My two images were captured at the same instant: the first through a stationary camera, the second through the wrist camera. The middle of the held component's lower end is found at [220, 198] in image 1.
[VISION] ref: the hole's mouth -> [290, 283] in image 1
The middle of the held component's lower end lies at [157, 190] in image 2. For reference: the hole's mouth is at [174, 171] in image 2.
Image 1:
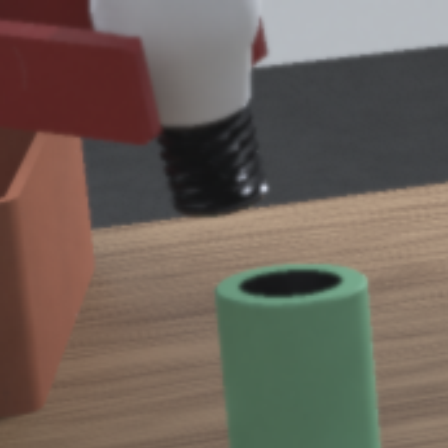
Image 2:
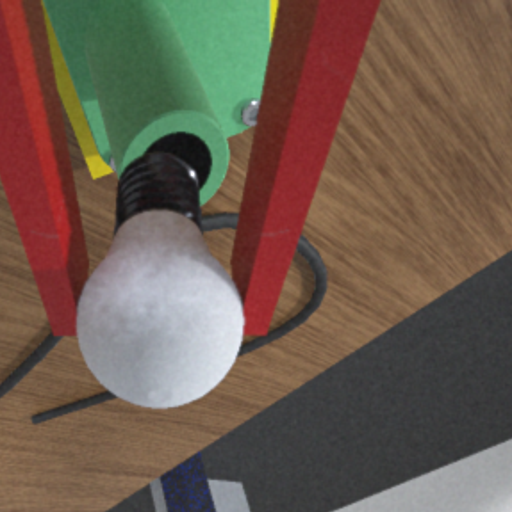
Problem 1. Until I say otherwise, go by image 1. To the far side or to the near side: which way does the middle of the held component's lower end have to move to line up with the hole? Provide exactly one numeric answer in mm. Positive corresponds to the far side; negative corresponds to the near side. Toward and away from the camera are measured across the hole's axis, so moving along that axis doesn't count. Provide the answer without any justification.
+1.1
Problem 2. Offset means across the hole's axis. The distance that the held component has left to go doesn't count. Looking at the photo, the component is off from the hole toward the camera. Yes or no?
Yes
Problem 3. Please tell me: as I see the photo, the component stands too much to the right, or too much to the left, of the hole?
Too much to the left
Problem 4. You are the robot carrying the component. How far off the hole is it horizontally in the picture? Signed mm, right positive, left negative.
-8.7 mm
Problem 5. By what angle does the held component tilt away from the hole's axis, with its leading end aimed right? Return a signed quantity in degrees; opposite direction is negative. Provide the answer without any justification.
+7
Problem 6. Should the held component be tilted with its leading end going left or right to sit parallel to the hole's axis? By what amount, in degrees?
left, 7°
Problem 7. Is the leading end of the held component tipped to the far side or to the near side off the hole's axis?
far side
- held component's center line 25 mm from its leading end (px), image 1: [181, 29]
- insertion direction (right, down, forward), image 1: [0.03, 0.92, 0.39]
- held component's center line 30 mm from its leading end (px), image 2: [159, 333]
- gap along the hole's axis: 13.2 mm
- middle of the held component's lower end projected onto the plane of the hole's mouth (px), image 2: [142, 142]
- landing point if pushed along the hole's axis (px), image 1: [229, 289]
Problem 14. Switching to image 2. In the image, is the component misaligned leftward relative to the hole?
Yes
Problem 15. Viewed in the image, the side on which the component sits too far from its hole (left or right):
Left
